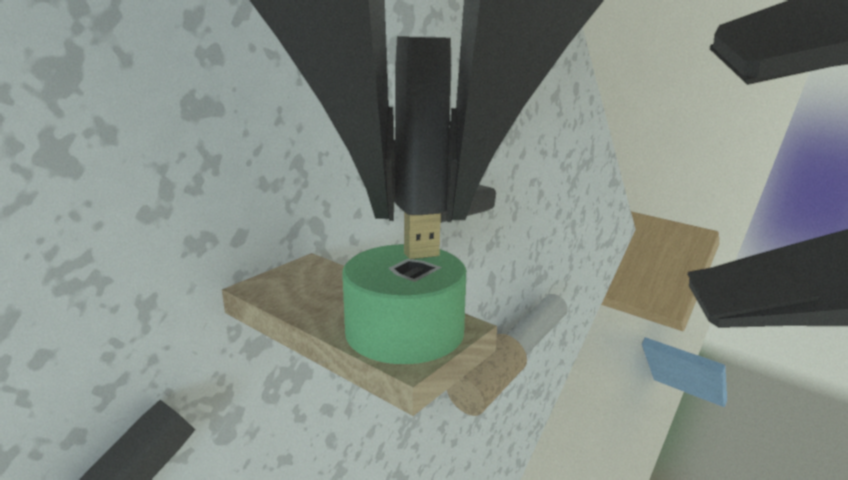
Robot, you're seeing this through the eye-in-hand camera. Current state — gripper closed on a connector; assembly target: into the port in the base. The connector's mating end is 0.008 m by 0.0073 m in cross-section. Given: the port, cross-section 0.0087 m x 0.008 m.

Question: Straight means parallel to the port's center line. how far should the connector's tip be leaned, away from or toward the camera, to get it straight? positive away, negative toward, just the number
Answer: +3°

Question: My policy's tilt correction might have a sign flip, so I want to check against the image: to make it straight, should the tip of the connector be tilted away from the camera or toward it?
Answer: The tip should be tilted away from the camera.

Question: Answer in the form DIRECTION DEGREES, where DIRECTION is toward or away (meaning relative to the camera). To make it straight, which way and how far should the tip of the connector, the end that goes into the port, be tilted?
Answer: away 3

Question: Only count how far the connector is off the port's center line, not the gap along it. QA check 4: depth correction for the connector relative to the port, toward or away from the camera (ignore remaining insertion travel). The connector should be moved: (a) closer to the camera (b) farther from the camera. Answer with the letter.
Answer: a

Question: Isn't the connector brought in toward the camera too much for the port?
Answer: No

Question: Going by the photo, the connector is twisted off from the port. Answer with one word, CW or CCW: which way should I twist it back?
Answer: CCW

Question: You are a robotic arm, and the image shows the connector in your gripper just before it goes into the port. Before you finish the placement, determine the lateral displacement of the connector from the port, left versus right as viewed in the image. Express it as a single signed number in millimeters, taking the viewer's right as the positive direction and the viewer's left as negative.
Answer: +2 mm

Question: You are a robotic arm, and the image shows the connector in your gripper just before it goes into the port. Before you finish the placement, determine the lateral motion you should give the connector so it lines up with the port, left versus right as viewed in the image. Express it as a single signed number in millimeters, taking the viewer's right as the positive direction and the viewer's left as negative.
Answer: -2 mm
